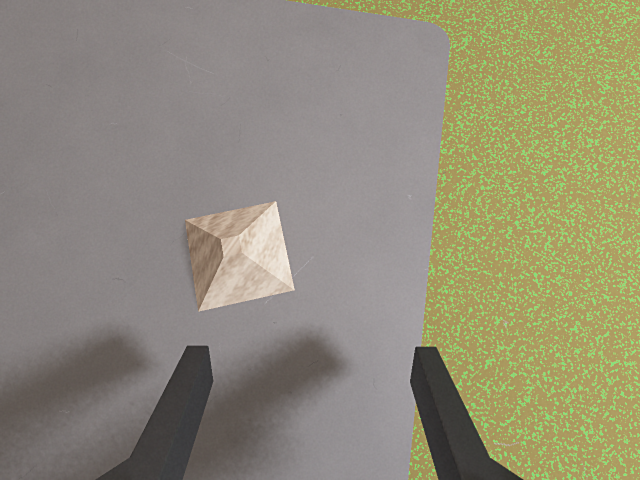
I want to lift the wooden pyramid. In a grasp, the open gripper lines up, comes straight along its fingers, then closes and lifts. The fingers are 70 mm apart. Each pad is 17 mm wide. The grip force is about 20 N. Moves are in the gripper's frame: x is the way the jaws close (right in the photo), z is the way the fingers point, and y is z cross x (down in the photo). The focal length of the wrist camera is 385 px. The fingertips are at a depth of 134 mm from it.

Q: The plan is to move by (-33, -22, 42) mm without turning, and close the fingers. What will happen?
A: It slips out of the fingers as they lift.

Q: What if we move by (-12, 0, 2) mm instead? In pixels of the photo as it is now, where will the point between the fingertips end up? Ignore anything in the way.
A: (277, 359)

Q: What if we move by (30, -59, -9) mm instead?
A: (428, 216)

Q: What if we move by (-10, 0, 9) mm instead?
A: (286, 345)
